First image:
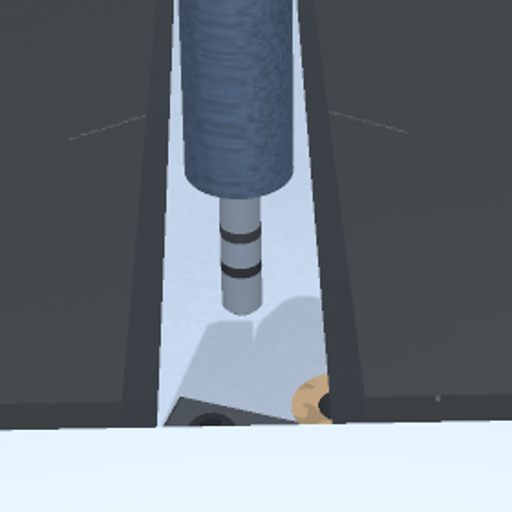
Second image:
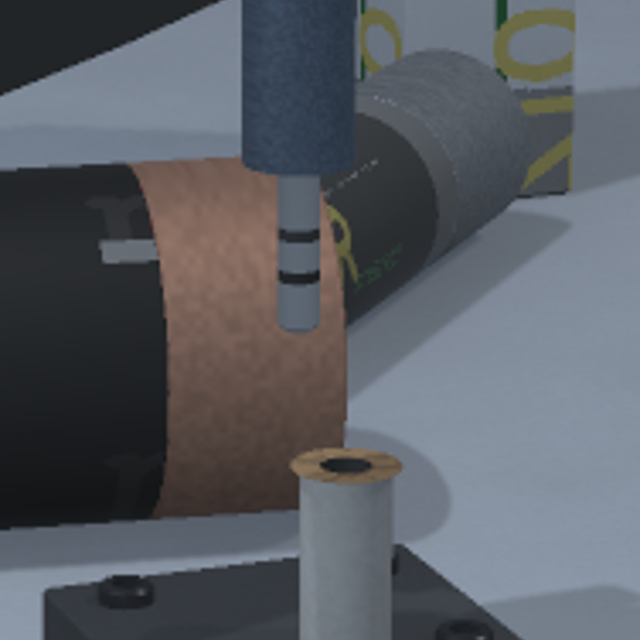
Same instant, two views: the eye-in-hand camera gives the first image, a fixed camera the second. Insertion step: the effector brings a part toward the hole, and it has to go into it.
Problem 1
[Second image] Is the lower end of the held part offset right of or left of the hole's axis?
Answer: Left
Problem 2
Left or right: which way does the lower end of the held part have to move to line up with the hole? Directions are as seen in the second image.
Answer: Right
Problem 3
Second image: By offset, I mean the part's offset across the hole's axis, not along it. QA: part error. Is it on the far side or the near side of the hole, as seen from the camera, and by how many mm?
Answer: Far side, 8.0 mm
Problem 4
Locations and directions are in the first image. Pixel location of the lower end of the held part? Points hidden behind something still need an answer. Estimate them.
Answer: (242, 306)
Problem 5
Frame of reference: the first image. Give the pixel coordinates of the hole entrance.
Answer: (342, 406)
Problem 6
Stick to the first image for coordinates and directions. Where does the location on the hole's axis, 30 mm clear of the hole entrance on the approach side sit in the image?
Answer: (344, 107)
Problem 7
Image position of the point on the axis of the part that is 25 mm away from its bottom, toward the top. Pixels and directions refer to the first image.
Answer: (236, 52)
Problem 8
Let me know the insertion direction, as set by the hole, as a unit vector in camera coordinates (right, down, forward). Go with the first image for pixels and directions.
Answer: [0.02, 0.92, 0.39]
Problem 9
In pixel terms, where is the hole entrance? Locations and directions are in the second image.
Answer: (346, 465)
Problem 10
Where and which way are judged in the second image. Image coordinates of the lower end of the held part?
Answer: (298, 329)
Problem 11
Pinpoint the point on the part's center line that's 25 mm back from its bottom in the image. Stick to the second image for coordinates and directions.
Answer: (299, 28)
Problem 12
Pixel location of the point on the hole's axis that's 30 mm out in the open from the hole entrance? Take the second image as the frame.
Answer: (348, 100)
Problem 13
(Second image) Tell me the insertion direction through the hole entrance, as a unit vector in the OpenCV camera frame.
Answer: [0.01, 0.97, 0.23]
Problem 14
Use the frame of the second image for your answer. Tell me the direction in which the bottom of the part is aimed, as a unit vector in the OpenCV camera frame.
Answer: [0.01, 0.97, 0.23]
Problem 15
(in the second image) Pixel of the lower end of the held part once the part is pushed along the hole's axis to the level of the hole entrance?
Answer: (298, 434)
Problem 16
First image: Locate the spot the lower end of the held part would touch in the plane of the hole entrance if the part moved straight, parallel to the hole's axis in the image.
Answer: (244, 389)
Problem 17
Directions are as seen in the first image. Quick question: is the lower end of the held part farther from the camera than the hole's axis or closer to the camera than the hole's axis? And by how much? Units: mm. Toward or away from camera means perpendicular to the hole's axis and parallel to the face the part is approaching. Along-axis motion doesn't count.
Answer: Farther, 2.1 mm
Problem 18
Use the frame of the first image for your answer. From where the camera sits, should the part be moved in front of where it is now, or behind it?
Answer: in front
